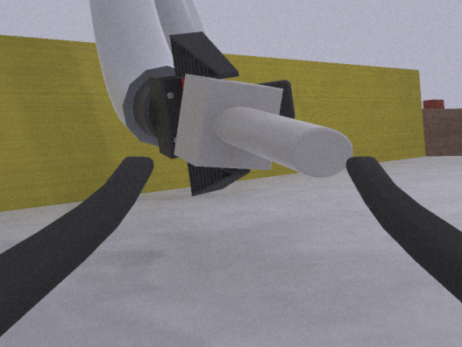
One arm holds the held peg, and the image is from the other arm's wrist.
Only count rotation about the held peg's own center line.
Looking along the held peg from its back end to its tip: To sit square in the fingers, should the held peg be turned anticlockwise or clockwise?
clockwise

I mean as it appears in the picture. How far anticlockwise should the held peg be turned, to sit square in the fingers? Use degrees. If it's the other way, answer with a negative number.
16

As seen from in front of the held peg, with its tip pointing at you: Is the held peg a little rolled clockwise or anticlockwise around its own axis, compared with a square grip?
clockwise

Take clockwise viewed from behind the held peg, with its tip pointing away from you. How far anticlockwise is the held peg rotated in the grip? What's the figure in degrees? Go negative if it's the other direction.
16
